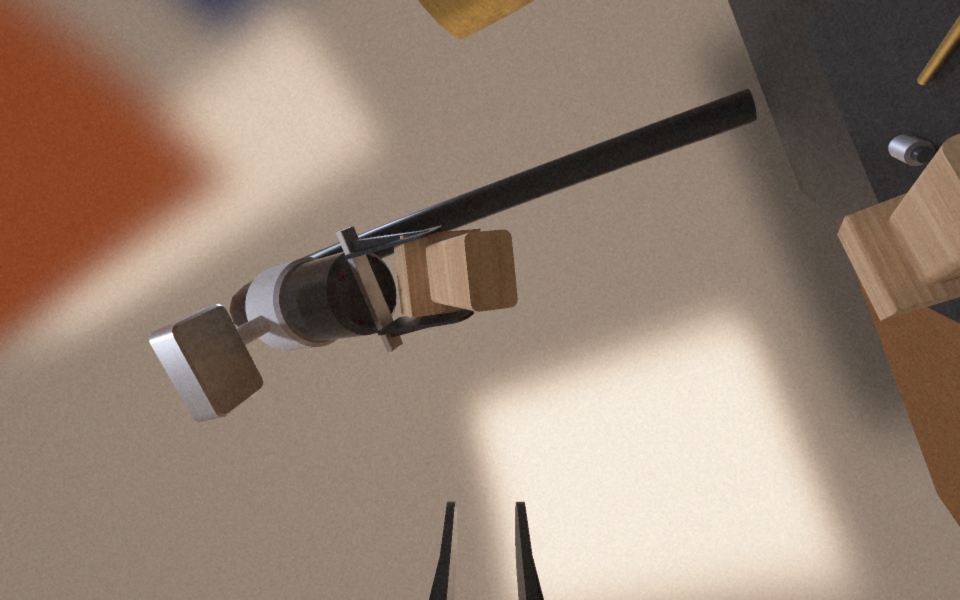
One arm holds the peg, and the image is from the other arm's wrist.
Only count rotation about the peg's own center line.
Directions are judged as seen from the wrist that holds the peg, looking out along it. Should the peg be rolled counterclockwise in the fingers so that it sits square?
no
